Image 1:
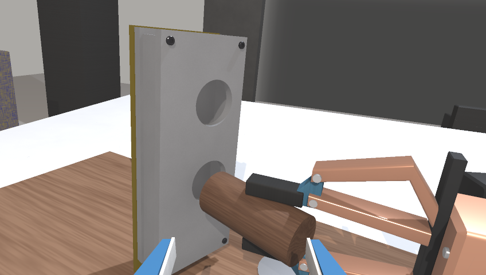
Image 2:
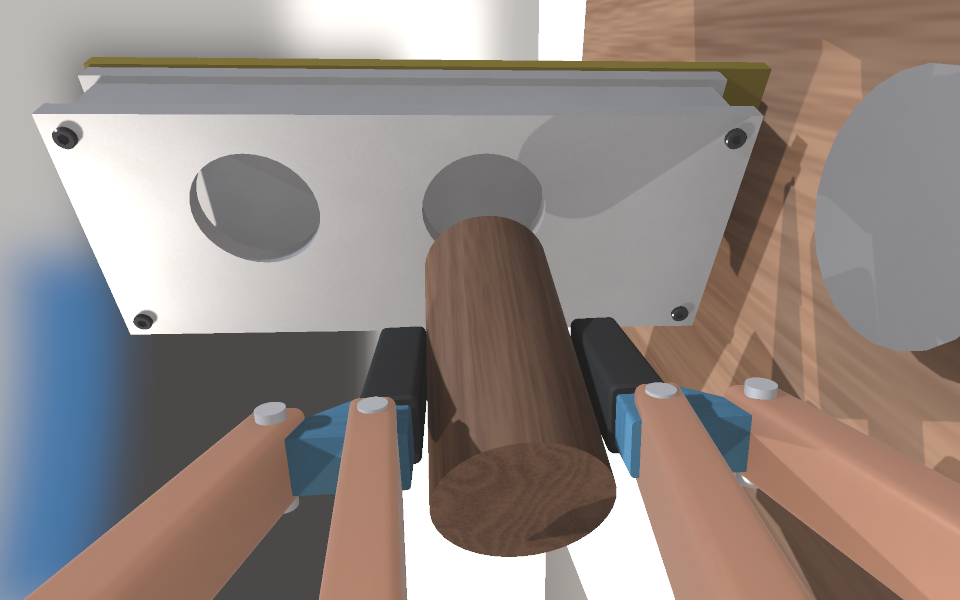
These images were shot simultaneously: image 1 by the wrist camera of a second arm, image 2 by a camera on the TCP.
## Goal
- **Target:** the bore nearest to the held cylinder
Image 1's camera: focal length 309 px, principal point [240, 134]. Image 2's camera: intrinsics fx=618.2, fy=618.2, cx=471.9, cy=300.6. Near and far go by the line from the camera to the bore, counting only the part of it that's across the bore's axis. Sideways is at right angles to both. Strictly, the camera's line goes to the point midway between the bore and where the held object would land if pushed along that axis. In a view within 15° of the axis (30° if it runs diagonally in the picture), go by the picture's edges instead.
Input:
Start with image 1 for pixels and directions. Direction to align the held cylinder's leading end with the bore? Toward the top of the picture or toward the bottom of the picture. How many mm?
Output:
4.3 mm up
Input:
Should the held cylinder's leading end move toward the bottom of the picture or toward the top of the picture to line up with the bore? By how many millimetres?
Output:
4.3 mm up
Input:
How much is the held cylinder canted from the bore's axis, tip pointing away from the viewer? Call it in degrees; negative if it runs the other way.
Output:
-3.2
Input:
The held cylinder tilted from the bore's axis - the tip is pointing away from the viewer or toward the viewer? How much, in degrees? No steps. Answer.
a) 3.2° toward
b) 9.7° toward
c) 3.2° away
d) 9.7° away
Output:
a
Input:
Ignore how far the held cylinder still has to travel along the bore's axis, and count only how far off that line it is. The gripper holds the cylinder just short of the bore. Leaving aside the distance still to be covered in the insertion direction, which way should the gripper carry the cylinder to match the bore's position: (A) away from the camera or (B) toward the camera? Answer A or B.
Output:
A
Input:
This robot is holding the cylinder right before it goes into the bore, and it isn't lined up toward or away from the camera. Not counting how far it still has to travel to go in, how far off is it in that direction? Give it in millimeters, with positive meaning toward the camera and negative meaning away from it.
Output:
+6.1 mm
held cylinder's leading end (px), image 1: [216, 192]
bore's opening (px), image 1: [209, 181]
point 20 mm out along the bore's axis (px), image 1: [228, 192]
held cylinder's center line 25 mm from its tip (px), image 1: [243, 207]
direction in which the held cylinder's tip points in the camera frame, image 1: [-0.74, -0.28, 0.60]
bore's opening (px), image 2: [483, 210]
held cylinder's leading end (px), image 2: [485, 269]
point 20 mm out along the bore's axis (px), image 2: [489, 255]
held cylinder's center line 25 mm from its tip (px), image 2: [495, 333]
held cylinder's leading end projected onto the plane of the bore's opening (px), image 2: [481, 234]
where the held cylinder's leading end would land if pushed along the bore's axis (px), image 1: [201, 183]
